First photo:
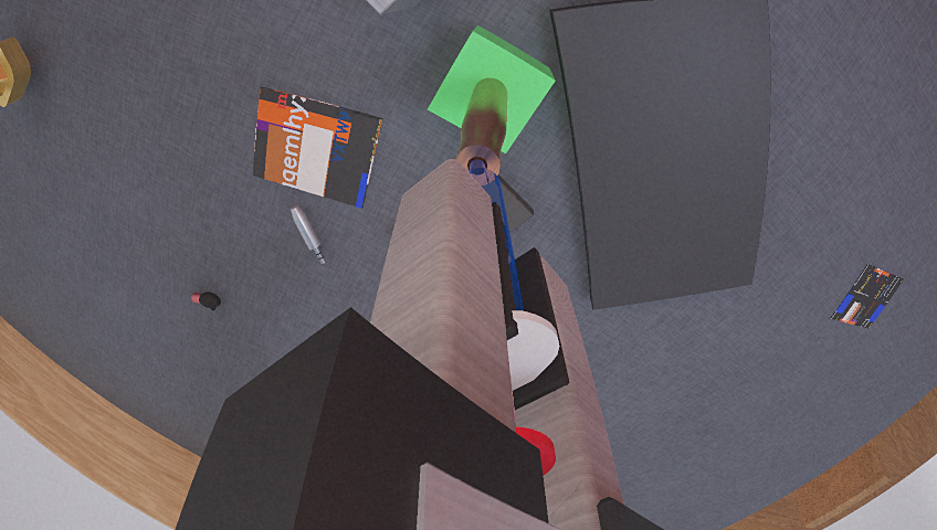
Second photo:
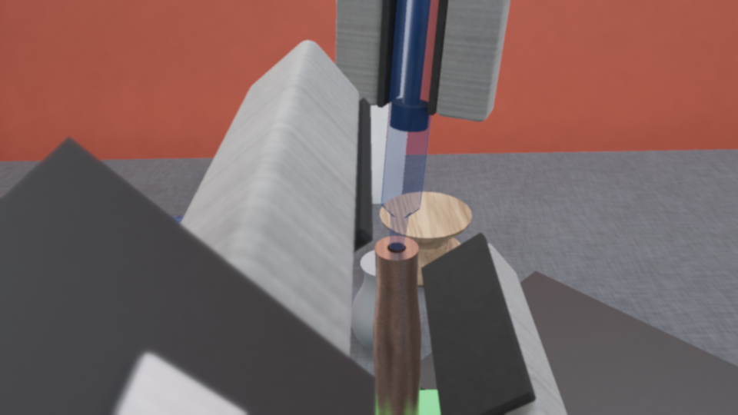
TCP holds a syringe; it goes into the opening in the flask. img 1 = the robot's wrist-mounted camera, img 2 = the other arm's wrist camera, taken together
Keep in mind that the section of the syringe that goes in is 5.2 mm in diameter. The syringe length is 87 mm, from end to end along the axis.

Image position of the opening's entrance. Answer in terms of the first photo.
[477, 165]
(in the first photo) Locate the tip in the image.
[477, 166]
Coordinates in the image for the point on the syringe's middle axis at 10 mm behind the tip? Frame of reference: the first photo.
[478, 181]
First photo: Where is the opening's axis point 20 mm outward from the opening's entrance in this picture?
[471, 198]
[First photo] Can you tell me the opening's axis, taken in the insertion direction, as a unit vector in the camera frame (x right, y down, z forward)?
[0.10, -0.57, 0.82]
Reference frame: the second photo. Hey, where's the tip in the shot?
[396, 246]
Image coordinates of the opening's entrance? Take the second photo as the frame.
[396, 247]
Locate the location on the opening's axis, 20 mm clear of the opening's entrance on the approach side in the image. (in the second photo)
[396, 185]
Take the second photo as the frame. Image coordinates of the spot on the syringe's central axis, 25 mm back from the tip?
[404, 165]
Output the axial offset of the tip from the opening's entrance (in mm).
0.4
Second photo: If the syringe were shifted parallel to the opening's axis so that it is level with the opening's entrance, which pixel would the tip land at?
[396, 247]
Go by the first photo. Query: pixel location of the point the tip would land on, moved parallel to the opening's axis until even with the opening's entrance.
[477, 165]
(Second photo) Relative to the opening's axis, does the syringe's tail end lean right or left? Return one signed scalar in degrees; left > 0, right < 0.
-5
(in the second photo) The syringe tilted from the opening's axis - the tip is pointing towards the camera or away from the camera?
towards
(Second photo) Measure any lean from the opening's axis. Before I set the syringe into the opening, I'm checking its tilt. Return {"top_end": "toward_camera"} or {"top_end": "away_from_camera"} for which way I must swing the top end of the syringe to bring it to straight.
{"top_end": "toward_camera"}
